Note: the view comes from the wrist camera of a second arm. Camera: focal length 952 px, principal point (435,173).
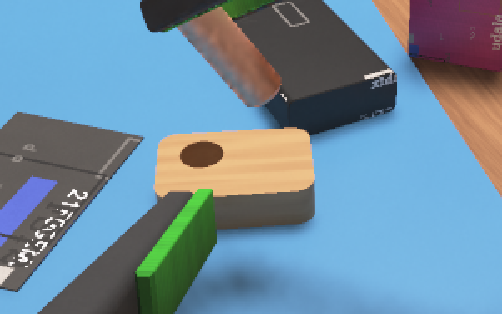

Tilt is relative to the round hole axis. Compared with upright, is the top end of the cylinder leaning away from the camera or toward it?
away
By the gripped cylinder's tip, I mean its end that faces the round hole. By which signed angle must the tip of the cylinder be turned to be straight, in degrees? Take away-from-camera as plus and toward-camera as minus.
+9°
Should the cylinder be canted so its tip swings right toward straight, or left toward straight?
Left
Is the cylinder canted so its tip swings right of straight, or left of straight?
Right
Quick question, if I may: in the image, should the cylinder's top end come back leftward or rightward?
It should come back 34° rightward.
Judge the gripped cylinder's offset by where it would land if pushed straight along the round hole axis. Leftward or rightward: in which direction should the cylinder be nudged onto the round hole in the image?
Leftward
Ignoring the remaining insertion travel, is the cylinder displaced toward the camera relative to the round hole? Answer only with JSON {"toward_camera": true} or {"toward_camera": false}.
{"toward_camera": true}
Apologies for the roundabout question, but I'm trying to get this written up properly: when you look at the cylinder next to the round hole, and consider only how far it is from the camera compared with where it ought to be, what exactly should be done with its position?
Move it farther from the camera
